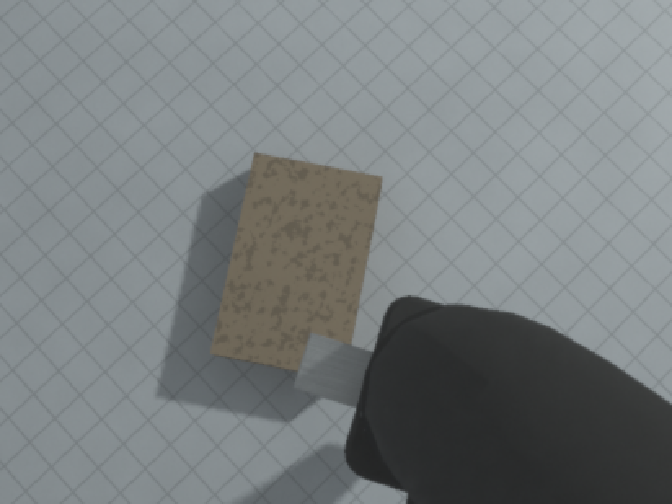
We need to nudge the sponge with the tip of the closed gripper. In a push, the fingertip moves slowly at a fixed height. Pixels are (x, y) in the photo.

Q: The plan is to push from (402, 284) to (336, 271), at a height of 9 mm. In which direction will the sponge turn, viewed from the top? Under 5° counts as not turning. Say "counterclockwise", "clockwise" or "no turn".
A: no turn

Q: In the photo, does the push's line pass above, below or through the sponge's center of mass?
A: Through it

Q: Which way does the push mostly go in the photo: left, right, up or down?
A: left
